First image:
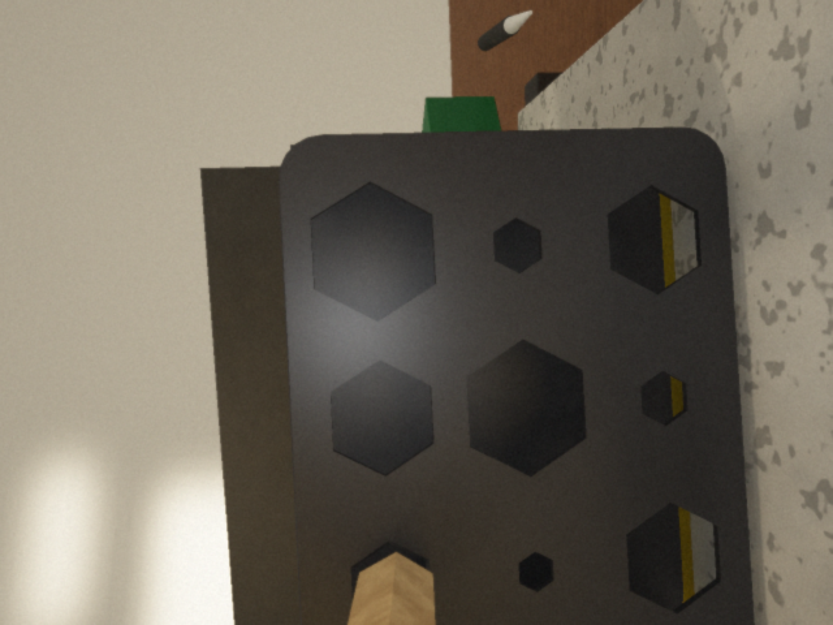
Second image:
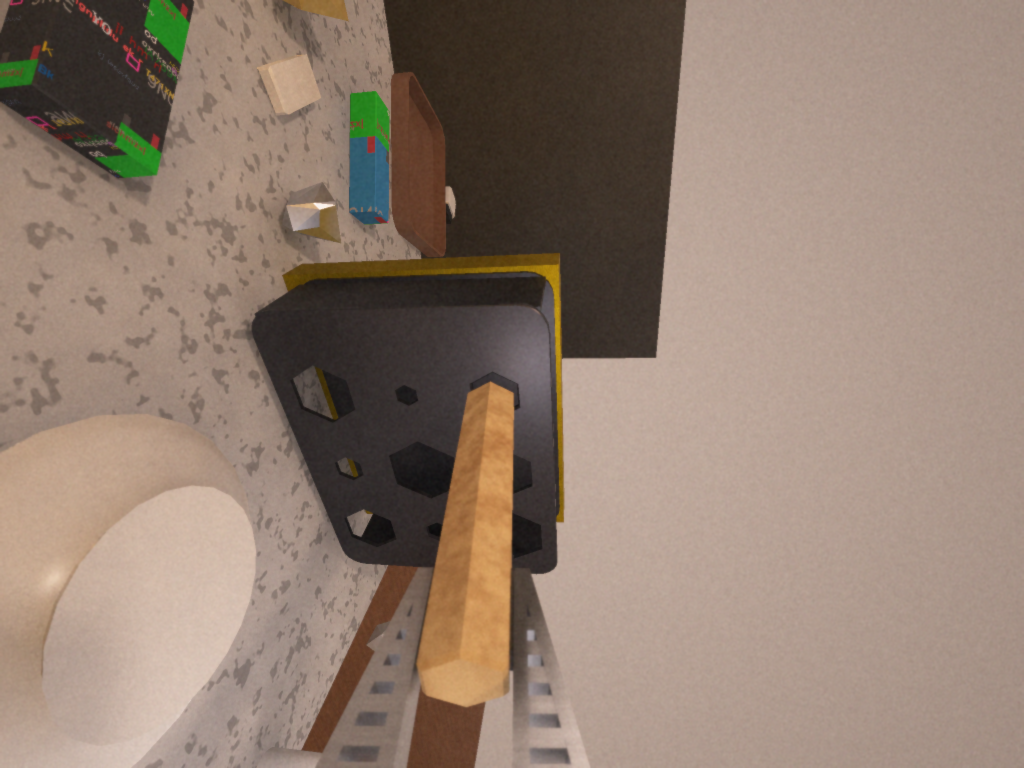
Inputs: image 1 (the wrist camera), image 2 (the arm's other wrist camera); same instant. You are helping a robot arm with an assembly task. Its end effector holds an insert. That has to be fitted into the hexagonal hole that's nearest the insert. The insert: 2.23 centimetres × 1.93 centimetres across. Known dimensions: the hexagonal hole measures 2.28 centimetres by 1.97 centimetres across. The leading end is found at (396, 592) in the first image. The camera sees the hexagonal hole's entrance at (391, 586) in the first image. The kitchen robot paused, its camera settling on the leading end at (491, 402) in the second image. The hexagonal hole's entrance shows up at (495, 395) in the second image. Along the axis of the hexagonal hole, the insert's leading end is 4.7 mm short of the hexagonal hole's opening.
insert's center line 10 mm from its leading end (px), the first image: (394, 611)
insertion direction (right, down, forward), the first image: [-0.10, 0.02, 0.99]
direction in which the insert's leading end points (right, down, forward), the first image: [0.01, -0.01, 1.00]
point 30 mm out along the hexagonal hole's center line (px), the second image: (483, 439)
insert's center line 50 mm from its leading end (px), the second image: (483, 483)
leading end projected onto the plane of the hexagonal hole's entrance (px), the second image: (493, 396)
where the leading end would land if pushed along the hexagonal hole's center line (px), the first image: (395, 584)
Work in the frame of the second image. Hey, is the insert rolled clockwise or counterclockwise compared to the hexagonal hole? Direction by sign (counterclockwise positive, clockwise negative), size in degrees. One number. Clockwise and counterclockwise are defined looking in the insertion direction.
-3.6
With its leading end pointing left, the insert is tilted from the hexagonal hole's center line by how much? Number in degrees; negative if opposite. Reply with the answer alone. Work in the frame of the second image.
5.5
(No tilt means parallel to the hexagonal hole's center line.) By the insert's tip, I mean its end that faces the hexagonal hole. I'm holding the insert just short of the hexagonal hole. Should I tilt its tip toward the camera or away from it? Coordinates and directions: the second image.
Toward the camera.
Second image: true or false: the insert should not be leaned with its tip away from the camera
true
